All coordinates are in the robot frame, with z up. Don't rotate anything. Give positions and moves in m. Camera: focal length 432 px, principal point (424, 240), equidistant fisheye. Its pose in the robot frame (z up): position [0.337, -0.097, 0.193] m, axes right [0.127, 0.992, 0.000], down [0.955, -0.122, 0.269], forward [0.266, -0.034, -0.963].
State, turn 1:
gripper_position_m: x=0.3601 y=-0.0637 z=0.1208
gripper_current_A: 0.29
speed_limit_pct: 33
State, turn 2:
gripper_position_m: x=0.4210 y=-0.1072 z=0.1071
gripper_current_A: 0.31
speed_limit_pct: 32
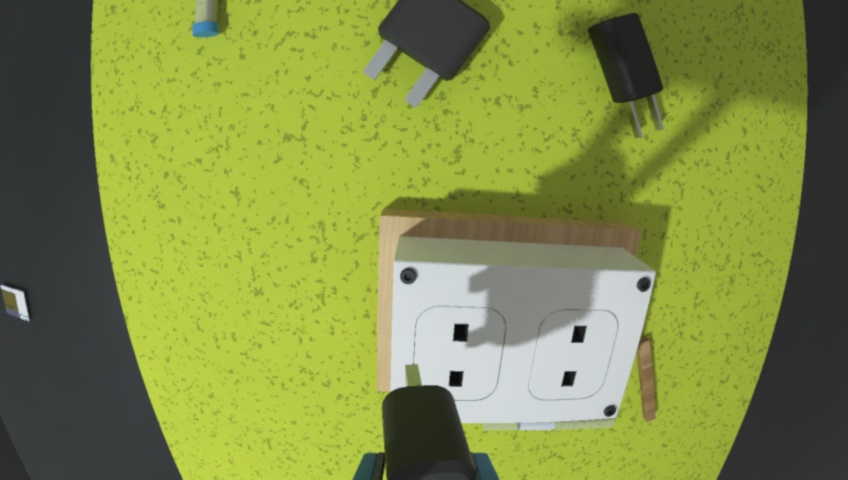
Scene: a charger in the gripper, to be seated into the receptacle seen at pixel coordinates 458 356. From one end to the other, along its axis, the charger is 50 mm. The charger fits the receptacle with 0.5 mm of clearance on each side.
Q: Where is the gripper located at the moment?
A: x=0.4210 y=-0.1072 z=0.1071

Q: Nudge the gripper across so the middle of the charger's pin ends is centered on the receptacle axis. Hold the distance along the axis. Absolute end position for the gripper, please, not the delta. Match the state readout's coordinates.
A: x=0.4294 y=-0.0904 z=0.1071

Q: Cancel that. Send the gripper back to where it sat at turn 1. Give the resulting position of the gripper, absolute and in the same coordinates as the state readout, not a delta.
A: x=0.3601 y=-0.0637 z=0.1208
